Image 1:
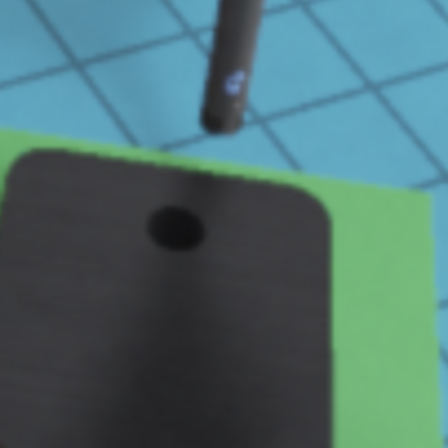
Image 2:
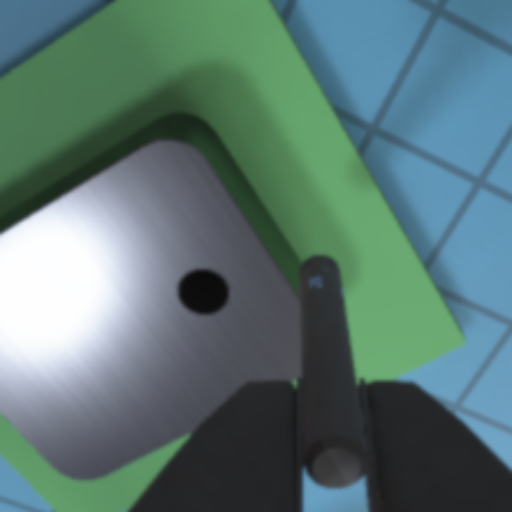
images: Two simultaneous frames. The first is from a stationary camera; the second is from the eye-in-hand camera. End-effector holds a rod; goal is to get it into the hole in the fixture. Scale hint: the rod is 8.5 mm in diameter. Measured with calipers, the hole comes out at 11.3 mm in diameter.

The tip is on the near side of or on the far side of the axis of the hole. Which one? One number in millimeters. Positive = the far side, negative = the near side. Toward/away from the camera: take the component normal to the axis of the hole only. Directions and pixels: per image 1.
25.2
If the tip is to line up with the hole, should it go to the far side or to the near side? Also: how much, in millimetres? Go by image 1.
near side, 25.2 mm
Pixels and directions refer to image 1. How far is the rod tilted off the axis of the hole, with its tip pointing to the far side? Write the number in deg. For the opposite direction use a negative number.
-1
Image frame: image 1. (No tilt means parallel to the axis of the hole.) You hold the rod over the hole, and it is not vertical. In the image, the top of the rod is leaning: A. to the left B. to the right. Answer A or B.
A
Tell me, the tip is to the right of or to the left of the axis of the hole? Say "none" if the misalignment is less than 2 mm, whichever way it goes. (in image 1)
right
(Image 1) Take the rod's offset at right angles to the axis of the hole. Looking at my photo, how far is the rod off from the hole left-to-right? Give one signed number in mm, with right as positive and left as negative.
+3.7 mm
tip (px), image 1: (219, 126)
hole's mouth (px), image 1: (175, 228)
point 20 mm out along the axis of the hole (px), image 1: (193, 152)
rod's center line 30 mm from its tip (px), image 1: (240, 5)
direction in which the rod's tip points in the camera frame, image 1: [-0.03, 0.77, 0.63]
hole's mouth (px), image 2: (203, 292)
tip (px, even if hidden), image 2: (319, 271)
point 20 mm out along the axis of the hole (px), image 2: (193, 339)
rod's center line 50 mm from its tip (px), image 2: (330, 399)
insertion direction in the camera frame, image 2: [0.00, -0.47, 0.88]
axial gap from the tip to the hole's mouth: 4.2 mm
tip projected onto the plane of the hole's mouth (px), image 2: (319, 263)
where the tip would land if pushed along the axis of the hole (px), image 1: (216, 142)
